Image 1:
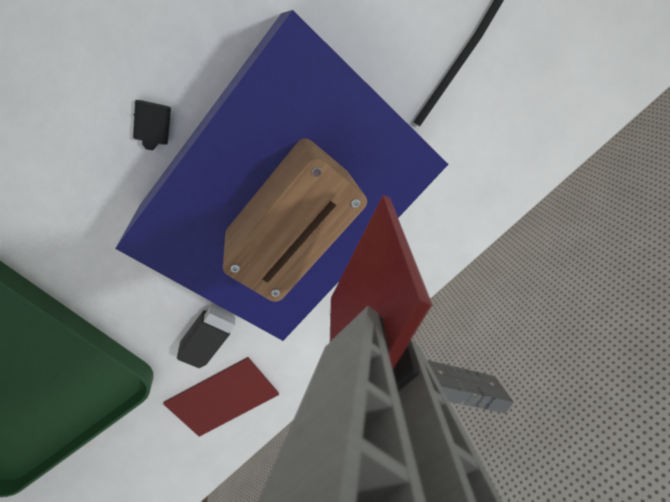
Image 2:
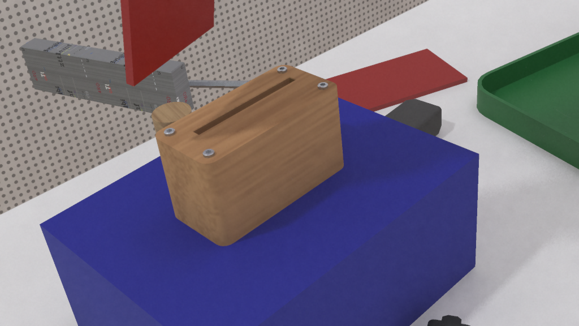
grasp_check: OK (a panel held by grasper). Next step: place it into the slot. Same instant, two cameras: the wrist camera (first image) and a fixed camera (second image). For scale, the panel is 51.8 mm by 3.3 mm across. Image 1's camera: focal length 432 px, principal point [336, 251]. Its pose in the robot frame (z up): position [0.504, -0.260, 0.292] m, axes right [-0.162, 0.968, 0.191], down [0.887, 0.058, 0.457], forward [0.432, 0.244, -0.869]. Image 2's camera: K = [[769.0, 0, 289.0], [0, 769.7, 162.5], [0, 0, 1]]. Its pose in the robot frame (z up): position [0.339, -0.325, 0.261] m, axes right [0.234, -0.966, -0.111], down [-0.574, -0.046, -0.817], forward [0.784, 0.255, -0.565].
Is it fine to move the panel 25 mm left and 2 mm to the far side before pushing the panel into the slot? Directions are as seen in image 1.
Not yet. Swing the panel's back end 9° right and 8° to the far side, pivoting on its tip. Roll it 17° clockwise, as seen from its back end. Then make that move, and guide it straight in.
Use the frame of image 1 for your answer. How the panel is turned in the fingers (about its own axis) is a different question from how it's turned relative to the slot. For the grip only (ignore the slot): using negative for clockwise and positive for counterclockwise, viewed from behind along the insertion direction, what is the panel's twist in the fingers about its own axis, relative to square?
17°
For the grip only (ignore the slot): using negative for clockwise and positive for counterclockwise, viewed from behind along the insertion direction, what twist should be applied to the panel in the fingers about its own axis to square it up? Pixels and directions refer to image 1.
-17°
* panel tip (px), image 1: [358, 250]
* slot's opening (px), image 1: [298, 243]
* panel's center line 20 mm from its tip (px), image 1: [361, 270]
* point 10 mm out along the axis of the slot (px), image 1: [300, 252]
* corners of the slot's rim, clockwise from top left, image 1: [330, 200], [336, 205], [267, 283], [261, 279]
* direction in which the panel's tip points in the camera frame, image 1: [0.00, -0.40, 0.92]
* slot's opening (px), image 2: [246, 104]
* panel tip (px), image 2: [172, 53]
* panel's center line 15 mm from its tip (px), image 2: [171, 18]
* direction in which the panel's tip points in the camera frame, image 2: [-0.08, 0.77, 0.64]
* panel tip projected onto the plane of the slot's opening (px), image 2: [187, 119]
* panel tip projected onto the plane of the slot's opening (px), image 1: [344, 222]
